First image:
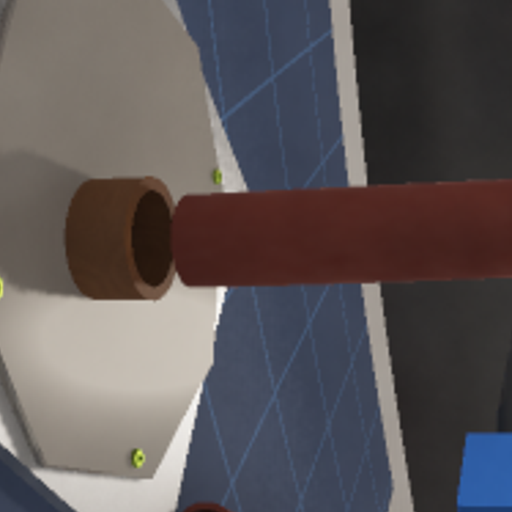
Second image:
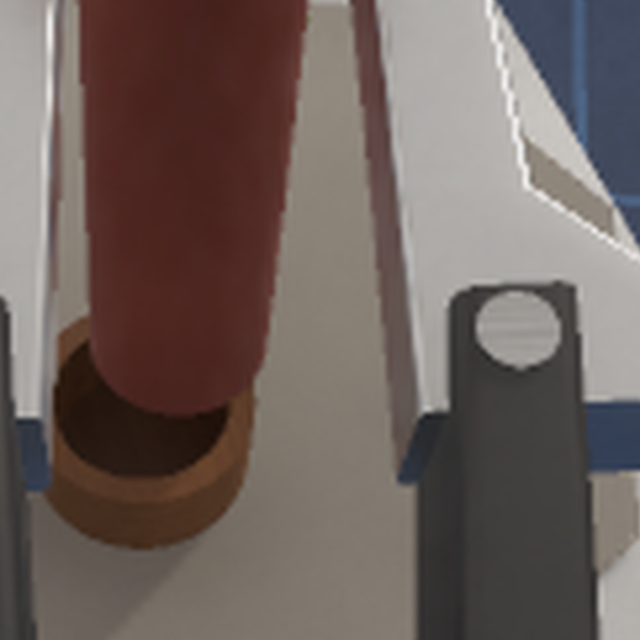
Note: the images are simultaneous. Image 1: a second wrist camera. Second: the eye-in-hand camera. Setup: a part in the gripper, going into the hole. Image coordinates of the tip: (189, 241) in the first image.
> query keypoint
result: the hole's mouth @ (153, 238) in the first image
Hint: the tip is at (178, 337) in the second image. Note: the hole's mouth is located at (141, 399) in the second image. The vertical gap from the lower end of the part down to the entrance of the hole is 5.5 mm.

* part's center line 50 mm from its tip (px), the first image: (415, 232)
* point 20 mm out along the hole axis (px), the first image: (239, 237)
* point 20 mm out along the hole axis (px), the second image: (142, 316)
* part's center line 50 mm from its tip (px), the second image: (190, 58)
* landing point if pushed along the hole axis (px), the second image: (177, 359)
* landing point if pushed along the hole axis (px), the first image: (167, 241)
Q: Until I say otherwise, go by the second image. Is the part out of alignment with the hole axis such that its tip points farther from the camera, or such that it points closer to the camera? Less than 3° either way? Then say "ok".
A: ok
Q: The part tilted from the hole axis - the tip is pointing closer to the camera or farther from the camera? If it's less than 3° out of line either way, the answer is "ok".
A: ok
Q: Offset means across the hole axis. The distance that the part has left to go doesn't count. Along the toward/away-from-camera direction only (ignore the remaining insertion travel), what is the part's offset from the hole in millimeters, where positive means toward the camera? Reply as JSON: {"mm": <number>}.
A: {"mm": -5}
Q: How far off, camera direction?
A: 5 mm too far from the camera.
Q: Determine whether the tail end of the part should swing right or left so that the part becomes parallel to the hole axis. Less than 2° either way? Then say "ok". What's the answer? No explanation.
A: ok
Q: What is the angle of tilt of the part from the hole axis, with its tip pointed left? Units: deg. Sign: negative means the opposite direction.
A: 0
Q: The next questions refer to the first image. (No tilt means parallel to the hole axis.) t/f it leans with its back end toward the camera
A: false
